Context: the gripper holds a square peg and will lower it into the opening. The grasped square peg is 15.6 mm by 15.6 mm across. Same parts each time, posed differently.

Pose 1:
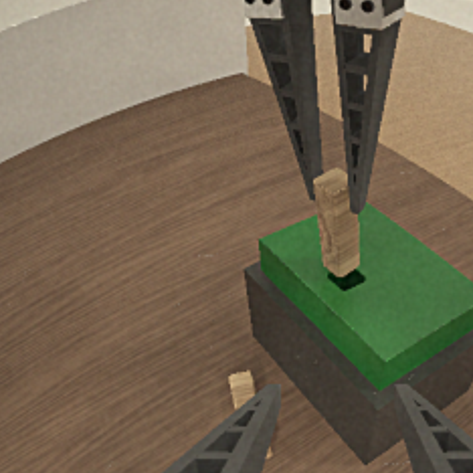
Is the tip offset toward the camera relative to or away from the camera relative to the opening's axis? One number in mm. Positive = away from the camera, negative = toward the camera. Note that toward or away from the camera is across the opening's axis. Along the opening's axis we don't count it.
6

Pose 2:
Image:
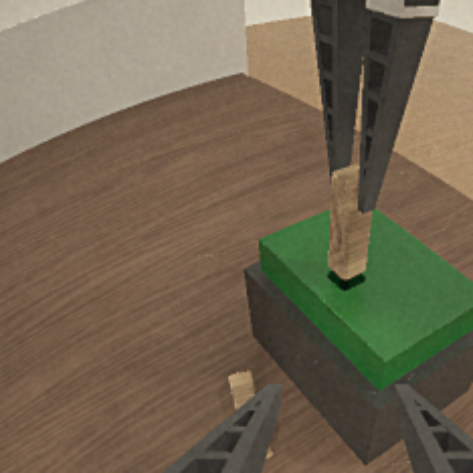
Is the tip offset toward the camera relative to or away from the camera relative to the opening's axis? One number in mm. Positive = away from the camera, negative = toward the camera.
0

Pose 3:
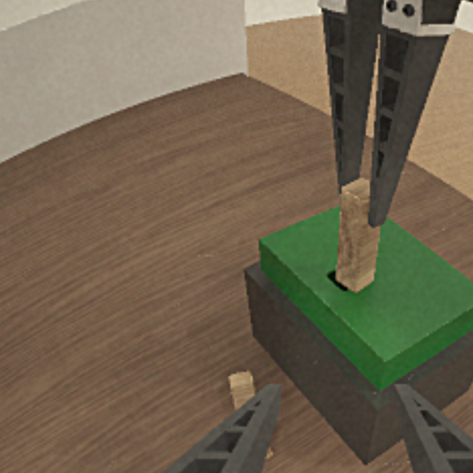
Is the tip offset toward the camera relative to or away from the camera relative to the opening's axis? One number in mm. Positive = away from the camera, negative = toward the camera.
-3

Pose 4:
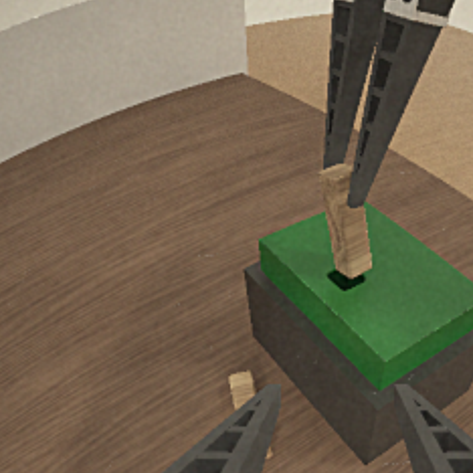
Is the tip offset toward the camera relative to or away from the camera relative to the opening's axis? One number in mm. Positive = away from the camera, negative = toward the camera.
4

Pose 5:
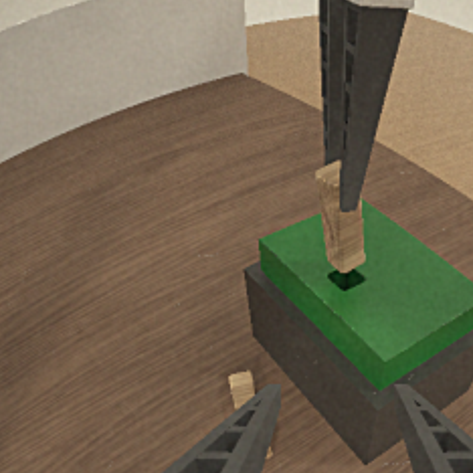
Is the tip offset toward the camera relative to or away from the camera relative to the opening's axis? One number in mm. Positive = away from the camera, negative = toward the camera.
2

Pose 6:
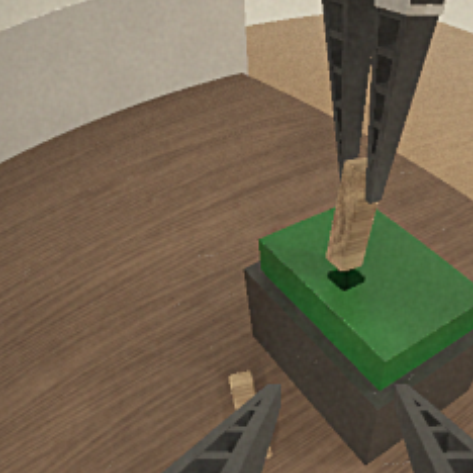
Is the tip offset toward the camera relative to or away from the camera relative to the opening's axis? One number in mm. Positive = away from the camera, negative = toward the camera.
5

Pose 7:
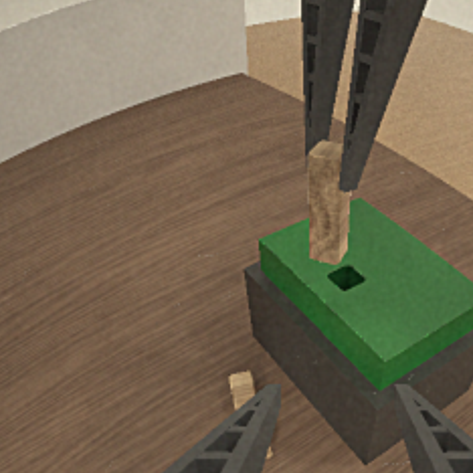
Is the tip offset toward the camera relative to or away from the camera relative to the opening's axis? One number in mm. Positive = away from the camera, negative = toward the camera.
-8

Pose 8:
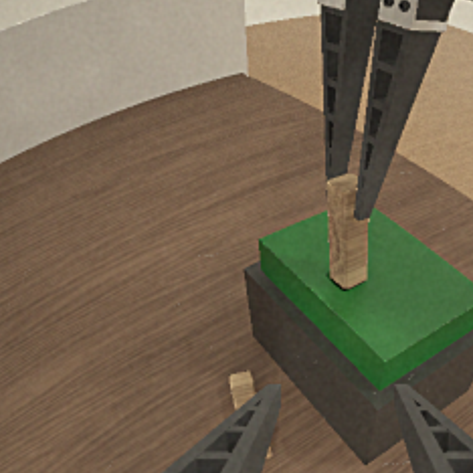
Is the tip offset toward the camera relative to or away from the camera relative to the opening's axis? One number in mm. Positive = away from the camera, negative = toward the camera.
-1
